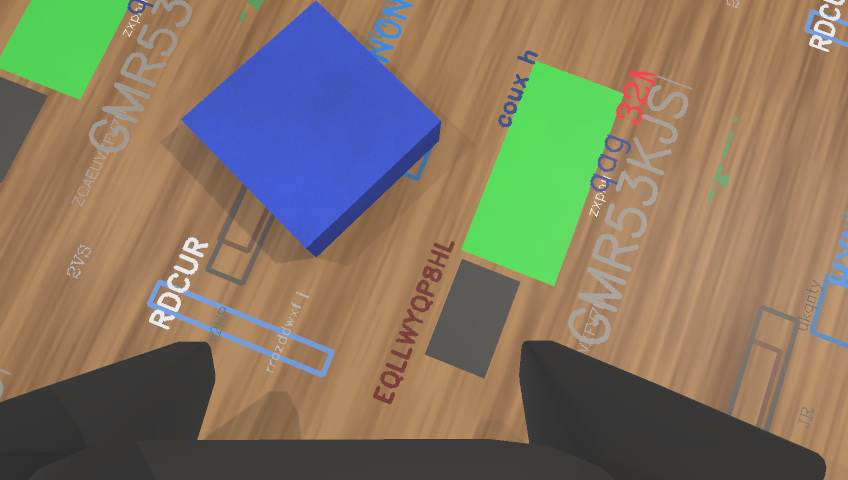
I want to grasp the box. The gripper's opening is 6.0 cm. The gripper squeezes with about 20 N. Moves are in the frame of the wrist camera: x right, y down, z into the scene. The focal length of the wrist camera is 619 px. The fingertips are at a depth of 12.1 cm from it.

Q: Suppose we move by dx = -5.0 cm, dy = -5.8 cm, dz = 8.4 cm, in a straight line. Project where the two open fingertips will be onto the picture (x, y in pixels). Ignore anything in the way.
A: (149, 135) and (330, 135)

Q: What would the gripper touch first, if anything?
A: Nothing
